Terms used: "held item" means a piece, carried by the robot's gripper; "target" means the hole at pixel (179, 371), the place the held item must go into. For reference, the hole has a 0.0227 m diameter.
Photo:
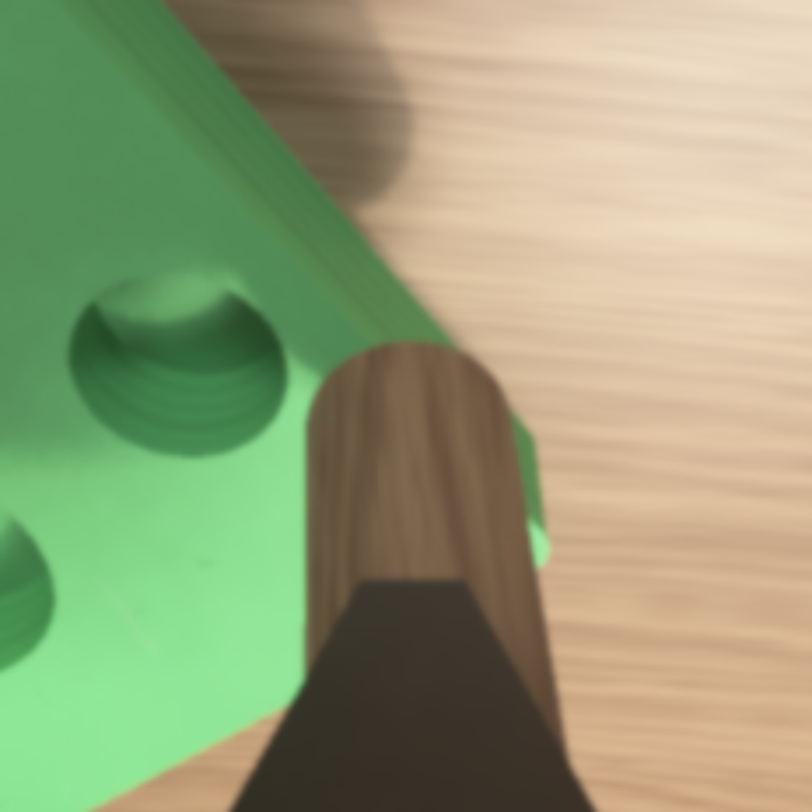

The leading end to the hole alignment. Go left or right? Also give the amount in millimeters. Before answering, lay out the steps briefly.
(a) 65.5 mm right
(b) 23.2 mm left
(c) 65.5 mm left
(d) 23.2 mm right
Leading end at (407, 420), hole at (179, 371)
Gap along the axis ≈ 10.7 mm
Pushed straight in, it lands at (406, 356)
Its miss has a component of 225.2 px right
Scale that way ≈ 9.71 px/mm
Offset = 225.2 / 9.71 = 23.2 mm
Final answer: b

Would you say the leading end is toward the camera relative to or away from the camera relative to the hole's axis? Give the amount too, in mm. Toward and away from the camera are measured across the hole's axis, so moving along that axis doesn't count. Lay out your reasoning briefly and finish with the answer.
Leading end at (407, 420), hole at (179, 371)
Gap along the axis ≈ 10.7 mm
Pushed straight in, it lands at (406, 356)
Its miss has a component of 39.0 px toward the camera
Scale that way ≈ 8.15 px/mm
Offset = 39.0 / 8.15 = 4.8 mm
Final answer: Toward, 4.8 mm

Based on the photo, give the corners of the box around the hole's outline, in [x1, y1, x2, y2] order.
[68, 273, 288, 458]

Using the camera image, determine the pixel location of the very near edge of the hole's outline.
(179, 274)

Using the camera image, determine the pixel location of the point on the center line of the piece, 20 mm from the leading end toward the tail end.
(418, 555)

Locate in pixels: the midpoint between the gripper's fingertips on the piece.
(412, 720)

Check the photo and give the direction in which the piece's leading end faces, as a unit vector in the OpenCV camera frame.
[-0.05, -0.73, 0.68]
